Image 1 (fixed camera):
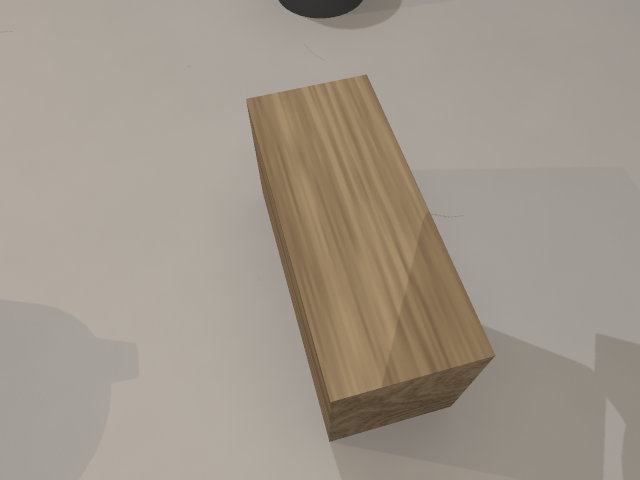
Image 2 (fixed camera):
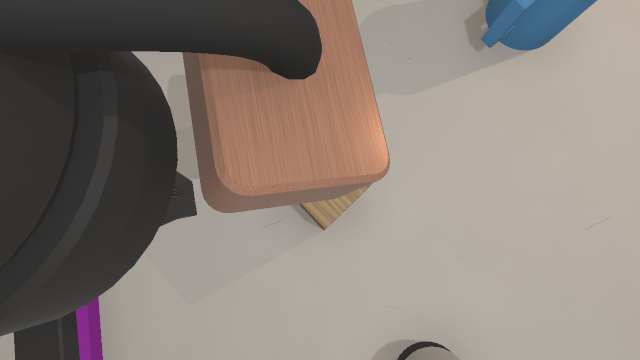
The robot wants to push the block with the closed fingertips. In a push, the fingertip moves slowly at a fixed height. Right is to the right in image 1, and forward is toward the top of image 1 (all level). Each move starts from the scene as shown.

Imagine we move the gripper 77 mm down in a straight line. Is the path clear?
Yes.

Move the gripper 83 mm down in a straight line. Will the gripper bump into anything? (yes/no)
no

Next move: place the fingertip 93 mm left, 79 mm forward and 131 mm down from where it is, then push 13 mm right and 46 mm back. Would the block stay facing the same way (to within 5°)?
Yes.

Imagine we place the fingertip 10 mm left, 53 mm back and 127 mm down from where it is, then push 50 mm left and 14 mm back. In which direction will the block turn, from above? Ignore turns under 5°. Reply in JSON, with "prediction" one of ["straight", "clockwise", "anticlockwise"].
{"prediction": "clockwise"}

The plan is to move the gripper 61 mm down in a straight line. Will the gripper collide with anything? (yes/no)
no

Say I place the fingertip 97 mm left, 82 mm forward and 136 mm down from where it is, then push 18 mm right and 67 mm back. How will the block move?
It slides along with almost no turn.
